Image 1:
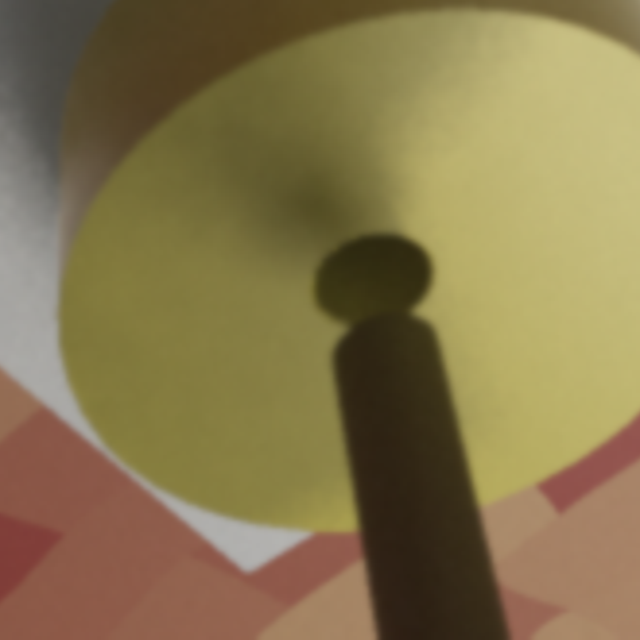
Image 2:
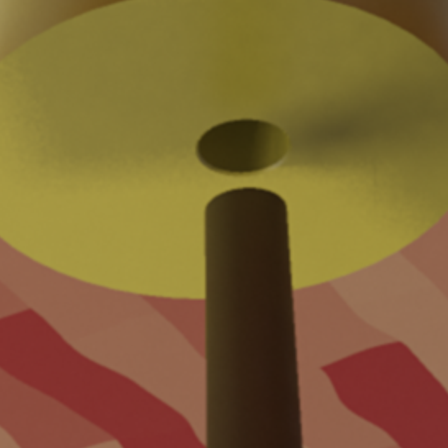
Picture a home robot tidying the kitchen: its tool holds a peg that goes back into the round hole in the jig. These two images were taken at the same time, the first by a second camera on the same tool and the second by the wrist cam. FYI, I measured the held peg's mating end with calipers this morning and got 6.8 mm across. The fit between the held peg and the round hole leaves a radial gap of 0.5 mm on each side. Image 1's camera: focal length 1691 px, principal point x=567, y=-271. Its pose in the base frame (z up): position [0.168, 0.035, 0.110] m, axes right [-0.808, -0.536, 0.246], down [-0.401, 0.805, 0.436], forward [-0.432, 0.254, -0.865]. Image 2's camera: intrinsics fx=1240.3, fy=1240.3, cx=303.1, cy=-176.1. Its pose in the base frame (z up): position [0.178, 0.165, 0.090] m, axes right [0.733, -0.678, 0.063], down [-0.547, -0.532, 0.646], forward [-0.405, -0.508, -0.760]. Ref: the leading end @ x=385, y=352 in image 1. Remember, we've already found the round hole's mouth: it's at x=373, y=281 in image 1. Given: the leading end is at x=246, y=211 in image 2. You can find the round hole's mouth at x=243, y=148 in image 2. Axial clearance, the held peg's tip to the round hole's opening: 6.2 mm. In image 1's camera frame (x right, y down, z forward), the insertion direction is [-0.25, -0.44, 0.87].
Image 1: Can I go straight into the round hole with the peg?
Yes. It's lined up and straight, so guide it straight in.
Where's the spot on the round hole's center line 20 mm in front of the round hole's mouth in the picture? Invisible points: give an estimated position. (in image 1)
x=426, y=539
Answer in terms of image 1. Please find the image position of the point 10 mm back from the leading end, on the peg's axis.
x=412, y=483
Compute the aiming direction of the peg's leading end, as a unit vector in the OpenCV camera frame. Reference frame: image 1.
[-0.25, -0.43, 0.87]
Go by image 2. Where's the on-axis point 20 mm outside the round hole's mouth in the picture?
x=250, y=377
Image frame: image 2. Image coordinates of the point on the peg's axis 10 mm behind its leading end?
x=250, y=326
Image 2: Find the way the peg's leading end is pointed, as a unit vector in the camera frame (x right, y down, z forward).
[-0.07, -0.65, 0.76]
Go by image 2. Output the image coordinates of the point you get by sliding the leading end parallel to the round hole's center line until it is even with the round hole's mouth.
x=244, y=147
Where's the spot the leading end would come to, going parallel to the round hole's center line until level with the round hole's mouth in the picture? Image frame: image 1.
x=371, y=281
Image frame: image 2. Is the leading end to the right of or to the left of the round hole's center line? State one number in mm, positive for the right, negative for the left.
0
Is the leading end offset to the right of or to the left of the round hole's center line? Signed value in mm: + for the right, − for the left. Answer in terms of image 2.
0
